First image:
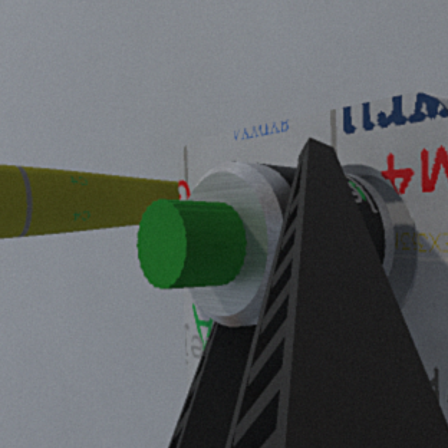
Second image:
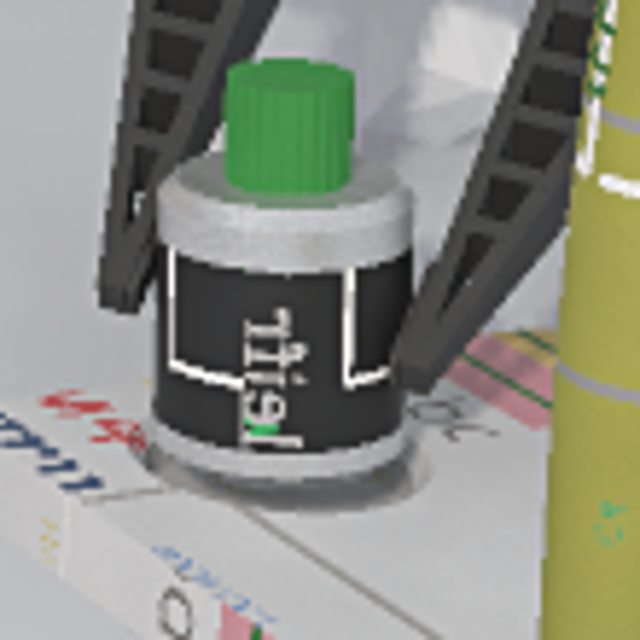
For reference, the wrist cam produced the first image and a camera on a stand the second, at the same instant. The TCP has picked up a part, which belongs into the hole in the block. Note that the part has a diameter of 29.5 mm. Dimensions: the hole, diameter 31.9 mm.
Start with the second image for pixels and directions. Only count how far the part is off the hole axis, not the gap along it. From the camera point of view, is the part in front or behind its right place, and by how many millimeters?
In front, 1.5 mm

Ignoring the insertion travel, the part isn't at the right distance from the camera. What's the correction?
Move it farther from the camera.

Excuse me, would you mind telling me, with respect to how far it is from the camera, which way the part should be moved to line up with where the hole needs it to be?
Farther from the camera

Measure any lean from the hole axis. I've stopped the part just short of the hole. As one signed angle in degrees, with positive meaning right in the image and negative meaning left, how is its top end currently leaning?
-3.9°
